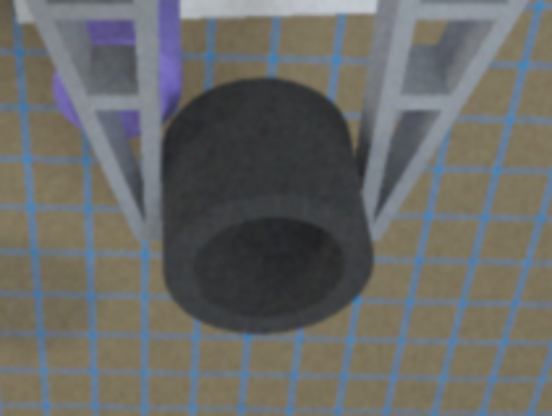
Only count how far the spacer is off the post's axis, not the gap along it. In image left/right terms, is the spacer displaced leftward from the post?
No

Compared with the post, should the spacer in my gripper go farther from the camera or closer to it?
It should go closer to the camera.

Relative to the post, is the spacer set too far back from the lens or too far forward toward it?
Too far back from the lens, 6.0 mm.

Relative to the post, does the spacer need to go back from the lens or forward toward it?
Forward toward the lens, 6.0 mm.
